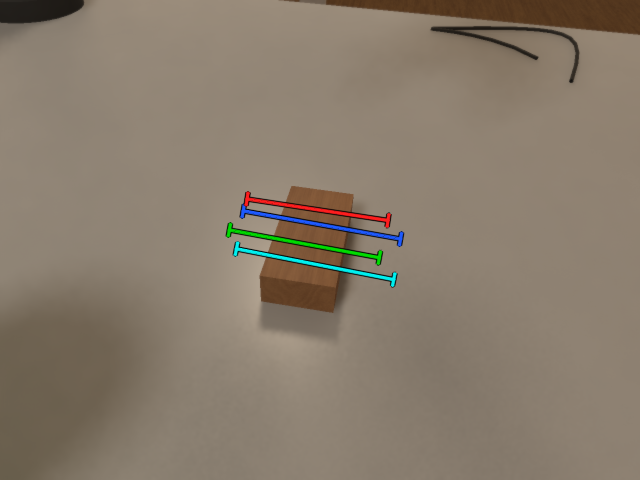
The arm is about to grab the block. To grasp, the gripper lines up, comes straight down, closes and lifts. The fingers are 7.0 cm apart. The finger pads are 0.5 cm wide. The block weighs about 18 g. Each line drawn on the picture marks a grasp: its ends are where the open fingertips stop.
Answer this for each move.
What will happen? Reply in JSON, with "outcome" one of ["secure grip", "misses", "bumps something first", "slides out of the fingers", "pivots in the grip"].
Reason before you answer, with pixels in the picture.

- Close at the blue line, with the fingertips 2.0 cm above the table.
Open fingertips: [243, 210] and [400, 239]
Way in: clear.
Between the pads: nothing. They close 0.4 cm short of it.
Answer: {"outcome": "misses"}
